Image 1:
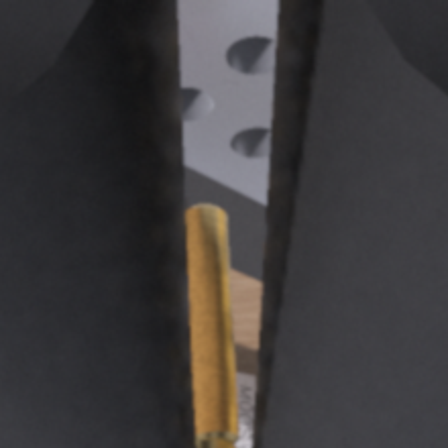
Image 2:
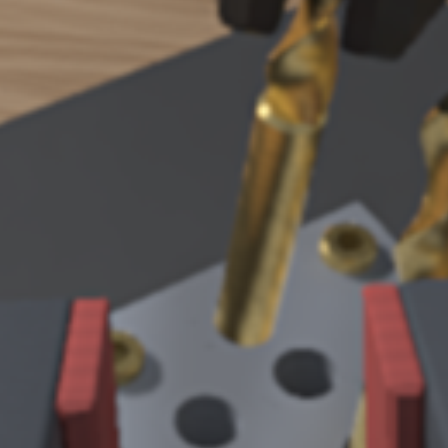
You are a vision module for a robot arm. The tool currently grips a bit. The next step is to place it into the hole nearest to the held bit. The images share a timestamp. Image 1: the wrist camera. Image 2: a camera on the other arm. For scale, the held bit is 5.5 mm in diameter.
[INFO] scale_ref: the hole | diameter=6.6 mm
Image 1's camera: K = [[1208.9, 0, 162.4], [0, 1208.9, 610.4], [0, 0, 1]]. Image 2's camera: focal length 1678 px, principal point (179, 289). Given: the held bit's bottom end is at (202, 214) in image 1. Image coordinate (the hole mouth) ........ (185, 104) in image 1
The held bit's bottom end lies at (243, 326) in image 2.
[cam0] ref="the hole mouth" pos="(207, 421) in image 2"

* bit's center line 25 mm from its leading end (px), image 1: (213, 420)
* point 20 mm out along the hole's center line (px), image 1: (182, 260)
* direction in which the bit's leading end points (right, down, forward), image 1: [-0.04, -0.98, 0.21]
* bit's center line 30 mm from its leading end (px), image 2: (298, 83)
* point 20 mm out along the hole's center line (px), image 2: (221, 286)
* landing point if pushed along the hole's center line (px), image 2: (230, 422)
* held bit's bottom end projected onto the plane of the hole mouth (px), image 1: (204, 101)

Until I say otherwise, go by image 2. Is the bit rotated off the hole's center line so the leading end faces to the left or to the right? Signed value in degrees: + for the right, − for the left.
-3

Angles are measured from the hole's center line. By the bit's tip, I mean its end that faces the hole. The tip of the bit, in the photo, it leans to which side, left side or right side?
left
